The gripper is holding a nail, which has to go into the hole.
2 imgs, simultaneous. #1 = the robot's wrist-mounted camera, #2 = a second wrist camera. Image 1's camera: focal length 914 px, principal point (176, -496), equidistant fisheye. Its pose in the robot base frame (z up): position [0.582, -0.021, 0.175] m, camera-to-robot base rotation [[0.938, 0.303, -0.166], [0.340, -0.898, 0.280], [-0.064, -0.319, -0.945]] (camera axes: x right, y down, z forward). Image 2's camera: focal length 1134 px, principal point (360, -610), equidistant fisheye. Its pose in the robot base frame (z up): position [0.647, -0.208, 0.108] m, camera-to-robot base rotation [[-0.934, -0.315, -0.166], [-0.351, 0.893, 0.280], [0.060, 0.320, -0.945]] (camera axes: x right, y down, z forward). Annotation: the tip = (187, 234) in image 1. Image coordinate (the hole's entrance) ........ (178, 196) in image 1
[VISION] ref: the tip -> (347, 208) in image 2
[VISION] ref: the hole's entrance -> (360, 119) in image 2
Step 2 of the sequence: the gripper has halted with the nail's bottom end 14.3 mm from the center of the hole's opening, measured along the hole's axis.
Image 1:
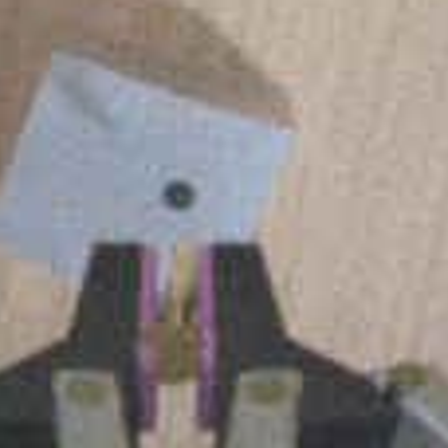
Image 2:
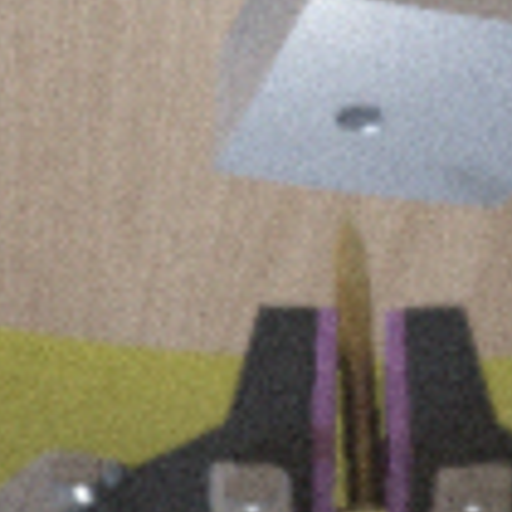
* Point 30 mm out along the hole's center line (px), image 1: (164, 276)
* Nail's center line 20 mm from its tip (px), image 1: (180, 286)
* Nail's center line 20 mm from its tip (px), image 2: (356, 356)
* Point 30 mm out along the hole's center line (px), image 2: (376, 321)
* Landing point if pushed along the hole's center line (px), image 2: (341, 117)
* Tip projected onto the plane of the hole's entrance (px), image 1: (192, 199)
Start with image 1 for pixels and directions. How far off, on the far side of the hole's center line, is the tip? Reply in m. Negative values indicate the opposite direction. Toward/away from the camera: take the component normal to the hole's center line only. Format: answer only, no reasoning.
+0.0003
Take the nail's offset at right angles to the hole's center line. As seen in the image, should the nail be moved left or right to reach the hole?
Left
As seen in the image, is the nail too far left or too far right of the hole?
Too far right
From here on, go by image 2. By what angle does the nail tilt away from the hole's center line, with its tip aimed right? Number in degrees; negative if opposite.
0
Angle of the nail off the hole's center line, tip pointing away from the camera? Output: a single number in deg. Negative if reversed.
-4
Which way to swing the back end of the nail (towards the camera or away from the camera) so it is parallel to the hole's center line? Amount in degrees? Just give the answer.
4 degrees towards
